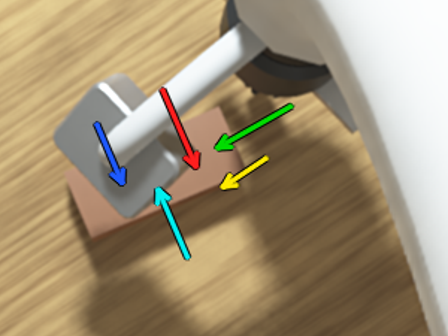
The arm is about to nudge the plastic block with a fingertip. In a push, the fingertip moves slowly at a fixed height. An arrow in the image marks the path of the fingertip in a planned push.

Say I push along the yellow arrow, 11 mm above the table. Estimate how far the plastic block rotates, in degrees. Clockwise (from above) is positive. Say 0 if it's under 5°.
11
